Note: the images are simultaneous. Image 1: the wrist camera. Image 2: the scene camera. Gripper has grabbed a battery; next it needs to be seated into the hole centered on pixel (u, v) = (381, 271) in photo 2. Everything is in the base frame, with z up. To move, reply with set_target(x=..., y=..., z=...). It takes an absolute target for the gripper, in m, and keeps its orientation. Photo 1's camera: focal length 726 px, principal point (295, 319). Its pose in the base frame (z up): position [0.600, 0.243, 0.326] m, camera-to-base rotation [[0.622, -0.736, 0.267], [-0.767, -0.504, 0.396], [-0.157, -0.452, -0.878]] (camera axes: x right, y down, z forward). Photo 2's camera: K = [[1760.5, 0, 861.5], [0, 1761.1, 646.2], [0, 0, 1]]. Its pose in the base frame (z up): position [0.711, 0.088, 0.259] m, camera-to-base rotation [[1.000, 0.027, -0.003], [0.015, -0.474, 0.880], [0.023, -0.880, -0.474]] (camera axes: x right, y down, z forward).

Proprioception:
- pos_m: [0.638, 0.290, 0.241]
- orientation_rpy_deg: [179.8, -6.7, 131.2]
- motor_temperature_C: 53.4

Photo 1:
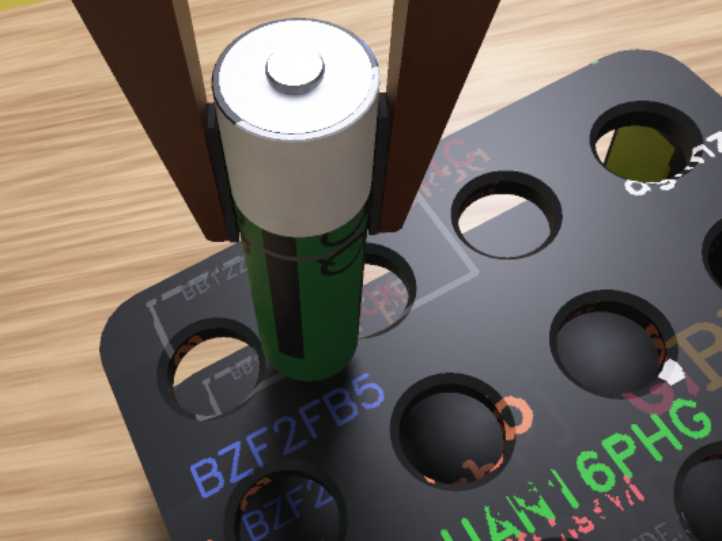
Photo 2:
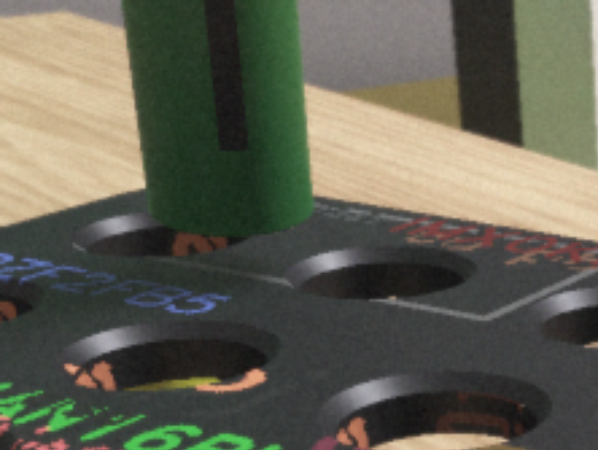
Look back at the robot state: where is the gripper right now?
[0.638, 0.290, 0.241]

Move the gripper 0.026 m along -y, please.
set_target(x=0.638, y=0.264, z=0.241)

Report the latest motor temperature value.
53.4 C
